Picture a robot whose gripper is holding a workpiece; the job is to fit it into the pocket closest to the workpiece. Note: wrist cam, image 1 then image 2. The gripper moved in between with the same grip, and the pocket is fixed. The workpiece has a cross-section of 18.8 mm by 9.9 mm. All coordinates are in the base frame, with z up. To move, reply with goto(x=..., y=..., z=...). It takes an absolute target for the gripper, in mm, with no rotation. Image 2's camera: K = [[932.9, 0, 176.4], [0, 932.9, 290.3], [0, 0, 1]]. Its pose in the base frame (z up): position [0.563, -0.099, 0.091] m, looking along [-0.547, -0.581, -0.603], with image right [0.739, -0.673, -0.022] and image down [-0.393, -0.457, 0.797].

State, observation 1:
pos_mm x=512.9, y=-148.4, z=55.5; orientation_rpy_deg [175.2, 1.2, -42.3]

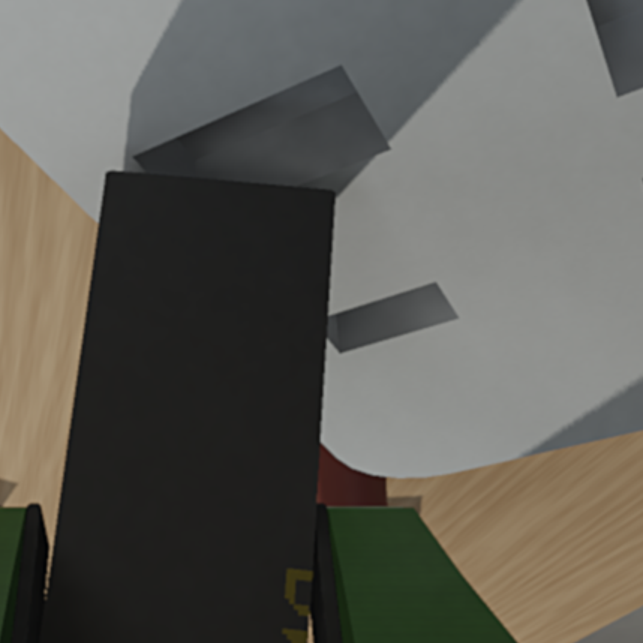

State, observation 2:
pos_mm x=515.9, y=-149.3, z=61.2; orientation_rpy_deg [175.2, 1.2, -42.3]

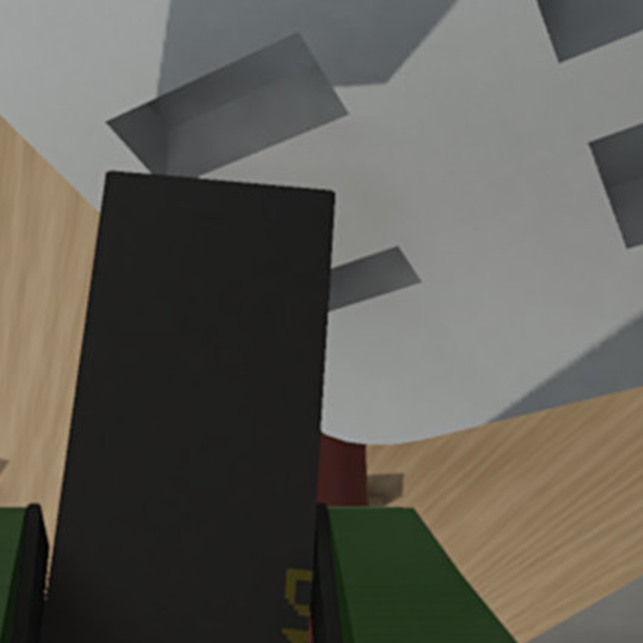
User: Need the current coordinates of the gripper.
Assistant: x=515.9, y=-149.3, z=61.2

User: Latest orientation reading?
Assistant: [175.2, 1.2, -42.3]

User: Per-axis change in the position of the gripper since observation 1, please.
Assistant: x=3.0, y=-0.9, z=5.7
